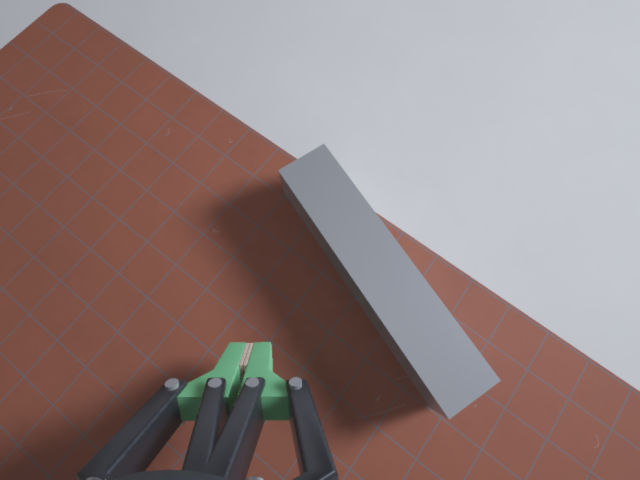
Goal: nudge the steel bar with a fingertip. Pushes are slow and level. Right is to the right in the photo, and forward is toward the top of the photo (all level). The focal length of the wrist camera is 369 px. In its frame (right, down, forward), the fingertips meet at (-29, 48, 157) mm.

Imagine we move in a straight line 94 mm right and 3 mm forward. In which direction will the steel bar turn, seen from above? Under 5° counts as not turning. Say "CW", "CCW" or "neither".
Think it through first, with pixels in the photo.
The push goes from (250, 352) to (472, 344).
In the photo, it goes mostly right.
The center of mass is at (375, 272).
The push's line passes below the center of mass.
Pushing right, below the center of mass, turns it counterclockwise.
Answer: CCW

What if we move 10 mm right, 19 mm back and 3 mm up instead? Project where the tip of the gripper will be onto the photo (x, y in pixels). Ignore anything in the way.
(270, 402)

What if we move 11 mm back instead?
(249, 380)
